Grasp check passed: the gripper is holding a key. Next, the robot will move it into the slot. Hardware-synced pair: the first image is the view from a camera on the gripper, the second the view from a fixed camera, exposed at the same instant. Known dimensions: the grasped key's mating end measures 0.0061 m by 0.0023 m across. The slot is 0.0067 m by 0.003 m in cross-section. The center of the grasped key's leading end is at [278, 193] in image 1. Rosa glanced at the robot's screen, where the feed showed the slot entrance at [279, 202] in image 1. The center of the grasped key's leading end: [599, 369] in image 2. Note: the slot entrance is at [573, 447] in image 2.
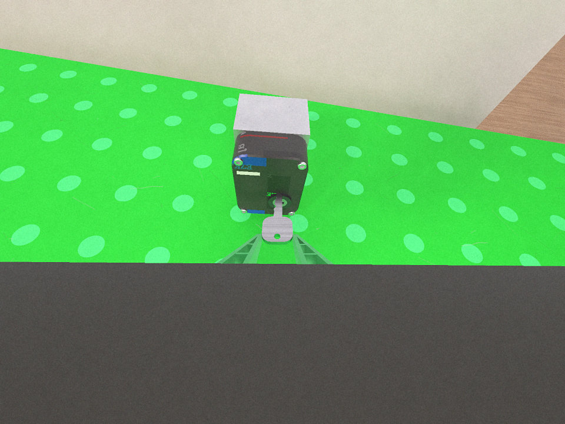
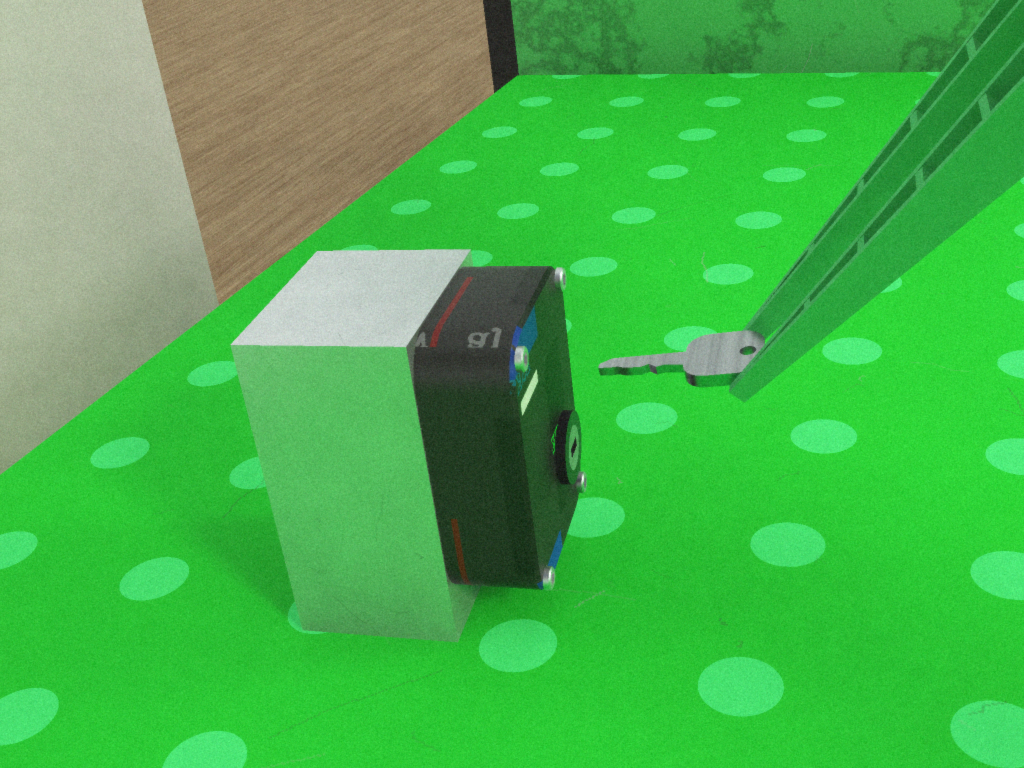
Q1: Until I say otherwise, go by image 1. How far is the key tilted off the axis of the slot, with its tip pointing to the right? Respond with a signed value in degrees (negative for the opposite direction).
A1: 0
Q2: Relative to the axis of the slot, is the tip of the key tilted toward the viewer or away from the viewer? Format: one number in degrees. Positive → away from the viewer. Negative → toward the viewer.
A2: 7
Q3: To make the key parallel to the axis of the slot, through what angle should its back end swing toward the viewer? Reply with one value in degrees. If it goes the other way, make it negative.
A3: -7
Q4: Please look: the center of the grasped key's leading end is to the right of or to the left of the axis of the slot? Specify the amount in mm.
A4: Left, 1 mm
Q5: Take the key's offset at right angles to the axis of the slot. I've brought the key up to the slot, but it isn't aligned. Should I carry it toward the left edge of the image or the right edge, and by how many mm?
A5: The right edge, 1 mm
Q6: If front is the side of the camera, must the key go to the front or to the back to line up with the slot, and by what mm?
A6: To the back, 25 mm.
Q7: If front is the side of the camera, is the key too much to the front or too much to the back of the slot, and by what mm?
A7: Too much to the front, 25 mm.
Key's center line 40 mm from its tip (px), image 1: [277, 241]
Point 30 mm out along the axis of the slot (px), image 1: [279, 235]
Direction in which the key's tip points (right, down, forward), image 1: [0.00, -0.78, 0.63]
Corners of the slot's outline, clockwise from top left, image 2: [575, 436], [576, 445], [571, 459], [570, 449]
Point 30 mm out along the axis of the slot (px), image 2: [687, 451]
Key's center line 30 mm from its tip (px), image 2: [719, 359]
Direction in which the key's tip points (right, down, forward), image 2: [-0.94, 0.08, 0.32]
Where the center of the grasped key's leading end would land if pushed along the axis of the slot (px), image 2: [562, 369]
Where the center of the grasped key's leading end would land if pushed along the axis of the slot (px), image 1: [278, 183]
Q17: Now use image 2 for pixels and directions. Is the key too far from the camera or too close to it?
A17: Too close to the camera, by 16 mm.
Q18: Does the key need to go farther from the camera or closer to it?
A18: Farther from the camera, by 16 mm.
